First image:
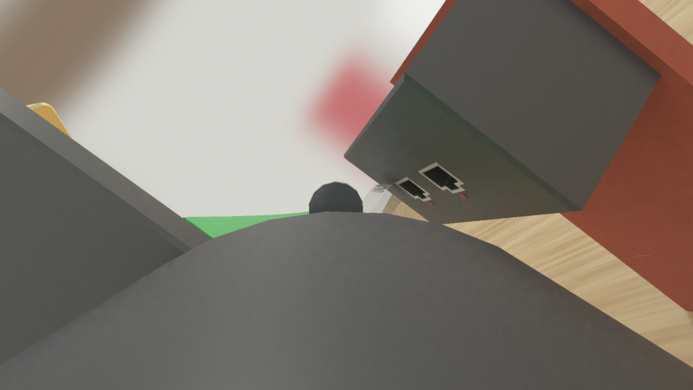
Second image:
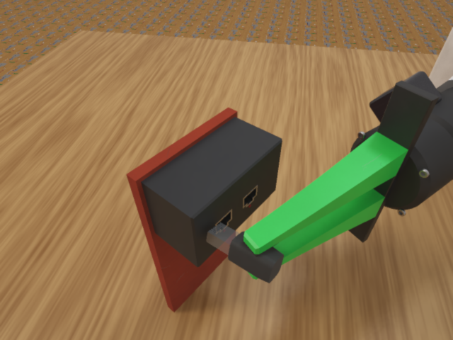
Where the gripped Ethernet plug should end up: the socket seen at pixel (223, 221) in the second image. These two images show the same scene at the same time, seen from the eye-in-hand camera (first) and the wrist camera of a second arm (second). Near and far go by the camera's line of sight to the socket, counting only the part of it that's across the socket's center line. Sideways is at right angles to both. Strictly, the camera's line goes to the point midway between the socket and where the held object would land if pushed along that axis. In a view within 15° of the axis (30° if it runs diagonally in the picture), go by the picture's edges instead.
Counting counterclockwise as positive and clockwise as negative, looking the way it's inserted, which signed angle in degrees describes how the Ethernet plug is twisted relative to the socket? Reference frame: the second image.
-19°
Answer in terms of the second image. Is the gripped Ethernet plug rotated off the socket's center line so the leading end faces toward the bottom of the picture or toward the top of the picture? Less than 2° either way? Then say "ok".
Down
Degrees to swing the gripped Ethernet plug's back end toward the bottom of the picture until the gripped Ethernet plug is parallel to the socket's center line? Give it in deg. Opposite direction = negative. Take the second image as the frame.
+5
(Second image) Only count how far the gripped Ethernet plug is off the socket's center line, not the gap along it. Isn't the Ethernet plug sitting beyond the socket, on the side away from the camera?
No
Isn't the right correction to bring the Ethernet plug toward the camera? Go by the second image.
No
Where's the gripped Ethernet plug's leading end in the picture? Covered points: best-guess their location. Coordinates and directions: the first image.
[389, 189]
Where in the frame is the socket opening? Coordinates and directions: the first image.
[411, 188]
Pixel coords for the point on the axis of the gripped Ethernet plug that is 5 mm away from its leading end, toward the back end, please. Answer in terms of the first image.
[381, 200]
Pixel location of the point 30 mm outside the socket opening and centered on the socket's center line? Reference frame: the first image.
[361, 261]
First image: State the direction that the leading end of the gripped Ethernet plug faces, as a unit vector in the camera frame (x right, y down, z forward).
[0.61, -0.75, 0.24]
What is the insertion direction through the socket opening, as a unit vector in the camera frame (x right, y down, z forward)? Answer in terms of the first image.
[0.58, -0.80, 0.18]
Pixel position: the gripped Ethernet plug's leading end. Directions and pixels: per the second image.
[213, 231]
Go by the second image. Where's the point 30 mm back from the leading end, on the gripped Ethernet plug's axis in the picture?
[260, 259]
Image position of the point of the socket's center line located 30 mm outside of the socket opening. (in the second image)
[267, 251]
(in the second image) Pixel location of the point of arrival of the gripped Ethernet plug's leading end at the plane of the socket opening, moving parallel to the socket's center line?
[210, 229]
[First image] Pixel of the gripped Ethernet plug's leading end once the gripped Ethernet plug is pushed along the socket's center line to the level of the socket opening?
[392, 185]
